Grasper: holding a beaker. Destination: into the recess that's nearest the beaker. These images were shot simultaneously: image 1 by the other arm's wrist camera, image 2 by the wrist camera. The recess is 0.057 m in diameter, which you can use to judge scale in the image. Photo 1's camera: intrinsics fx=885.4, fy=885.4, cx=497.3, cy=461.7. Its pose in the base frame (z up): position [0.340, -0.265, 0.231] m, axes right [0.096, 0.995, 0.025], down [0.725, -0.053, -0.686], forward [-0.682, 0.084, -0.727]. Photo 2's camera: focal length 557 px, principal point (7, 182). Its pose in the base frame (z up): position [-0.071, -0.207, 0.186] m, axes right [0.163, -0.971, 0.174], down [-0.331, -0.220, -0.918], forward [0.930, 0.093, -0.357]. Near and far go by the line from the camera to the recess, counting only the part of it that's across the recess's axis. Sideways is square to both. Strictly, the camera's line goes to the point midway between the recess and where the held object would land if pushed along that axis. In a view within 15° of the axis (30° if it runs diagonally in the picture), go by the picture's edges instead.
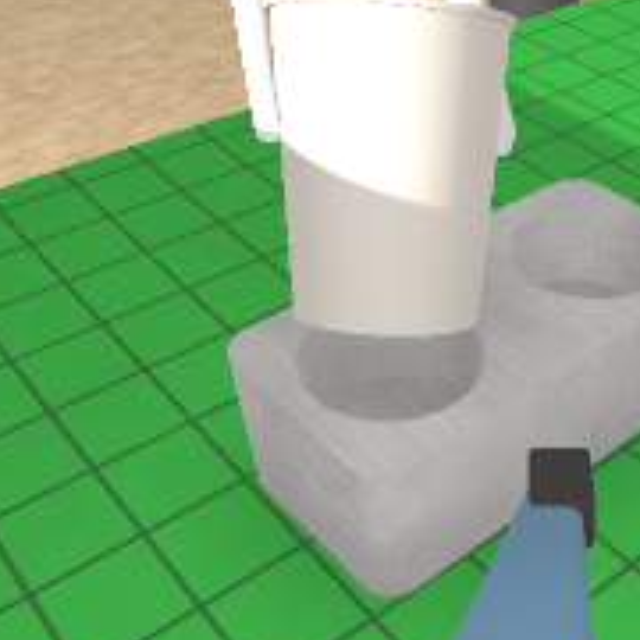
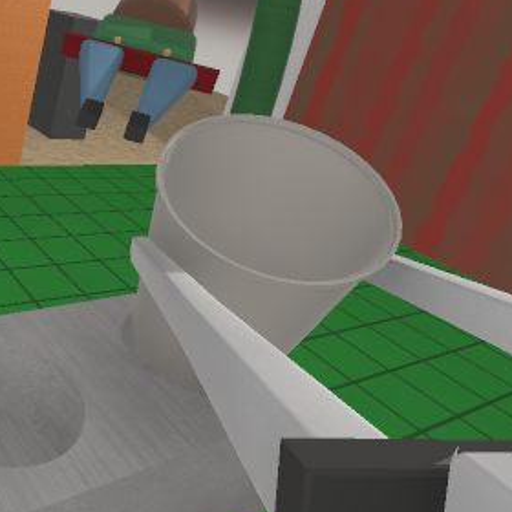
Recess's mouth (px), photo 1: (391, 356)
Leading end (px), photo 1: (387, 316)
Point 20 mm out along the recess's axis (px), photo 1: (387, 302)
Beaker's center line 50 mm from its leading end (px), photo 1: (390, 137)
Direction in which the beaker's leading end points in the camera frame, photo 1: [-0.06, 0.94, 0.34]
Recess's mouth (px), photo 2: (189, 348)
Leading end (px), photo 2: (201, 329)
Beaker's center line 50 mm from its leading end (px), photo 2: (240, 253)
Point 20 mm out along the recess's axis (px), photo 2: (204, 307)
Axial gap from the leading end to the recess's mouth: 12 mm
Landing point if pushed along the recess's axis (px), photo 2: (192, 354)
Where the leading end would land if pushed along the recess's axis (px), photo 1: (389, 348)

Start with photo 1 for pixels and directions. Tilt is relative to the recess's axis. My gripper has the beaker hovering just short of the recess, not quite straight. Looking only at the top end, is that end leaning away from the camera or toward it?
Away from the camera.

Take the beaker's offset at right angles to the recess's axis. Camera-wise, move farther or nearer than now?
Nearer

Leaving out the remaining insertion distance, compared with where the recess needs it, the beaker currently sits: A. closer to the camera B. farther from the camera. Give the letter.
B
